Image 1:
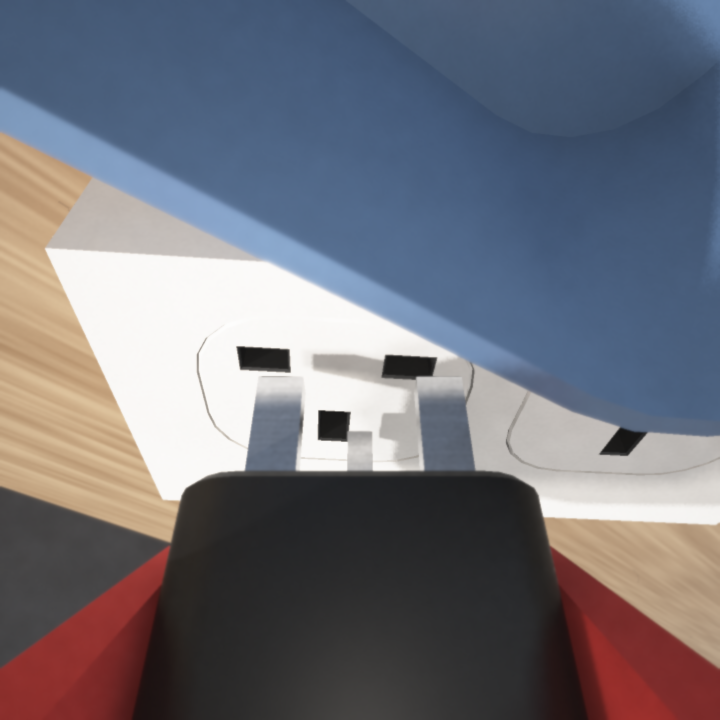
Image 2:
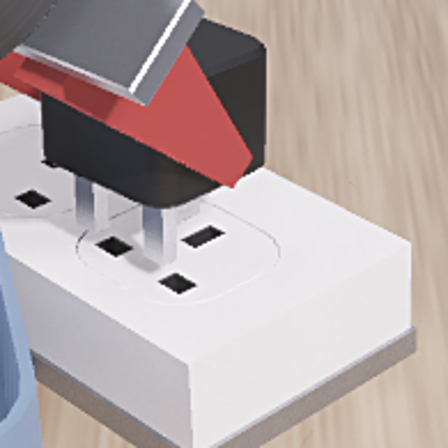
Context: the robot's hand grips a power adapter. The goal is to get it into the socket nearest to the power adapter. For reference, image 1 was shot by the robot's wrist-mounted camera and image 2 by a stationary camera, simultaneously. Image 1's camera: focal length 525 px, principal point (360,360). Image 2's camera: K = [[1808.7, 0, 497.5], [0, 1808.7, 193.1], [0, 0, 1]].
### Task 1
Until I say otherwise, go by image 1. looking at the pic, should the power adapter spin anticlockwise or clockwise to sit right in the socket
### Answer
clockwise
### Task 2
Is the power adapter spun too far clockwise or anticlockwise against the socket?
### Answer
anticlockwise
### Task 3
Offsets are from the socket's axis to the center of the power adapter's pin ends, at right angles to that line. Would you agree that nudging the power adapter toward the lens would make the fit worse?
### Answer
Yes
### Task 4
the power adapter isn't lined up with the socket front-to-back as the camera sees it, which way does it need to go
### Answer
back, away from the camera
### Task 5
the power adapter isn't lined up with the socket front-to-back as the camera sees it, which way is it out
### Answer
forward, toward the camera
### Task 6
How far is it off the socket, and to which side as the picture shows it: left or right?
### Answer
4.1 mm to the right
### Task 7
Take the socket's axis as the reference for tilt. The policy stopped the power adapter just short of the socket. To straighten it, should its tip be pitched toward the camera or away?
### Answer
Its tip should be pitched away from the camera.
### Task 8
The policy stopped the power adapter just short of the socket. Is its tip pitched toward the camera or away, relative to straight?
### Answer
Its tip is pitched toward the camera.
